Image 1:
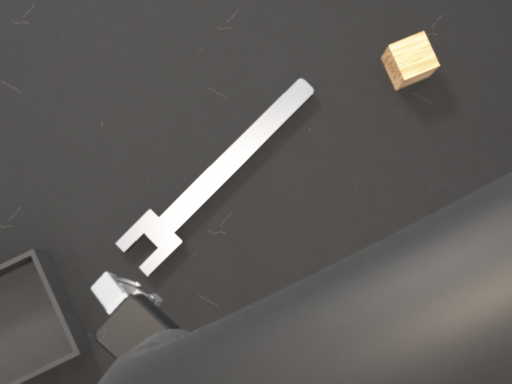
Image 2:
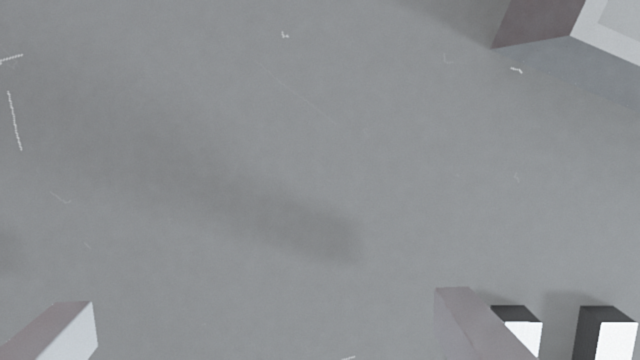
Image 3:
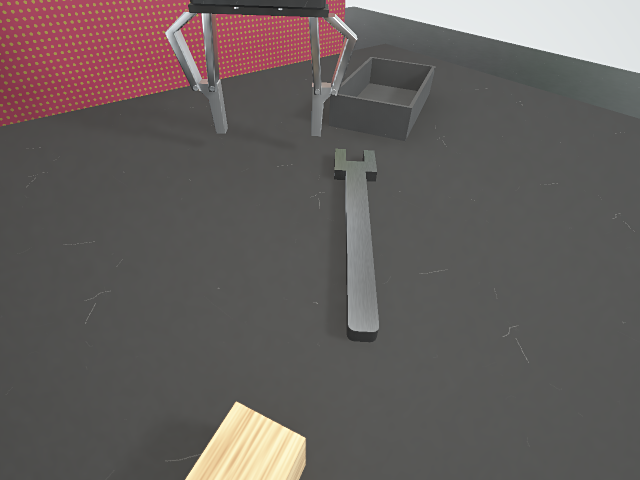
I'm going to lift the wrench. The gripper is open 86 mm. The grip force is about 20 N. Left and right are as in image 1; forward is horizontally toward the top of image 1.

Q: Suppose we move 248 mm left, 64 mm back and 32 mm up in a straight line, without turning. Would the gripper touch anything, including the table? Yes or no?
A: Yes
